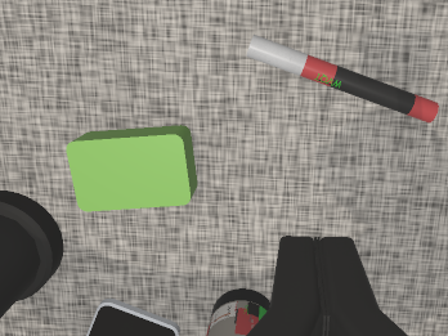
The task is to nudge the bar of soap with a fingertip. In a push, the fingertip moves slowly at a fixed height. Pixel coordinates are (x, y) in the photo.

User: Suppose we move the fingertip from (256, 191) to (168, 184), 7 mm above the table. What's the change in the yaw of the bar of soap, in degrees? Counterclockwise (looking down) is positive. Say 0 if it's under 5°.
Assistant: -11
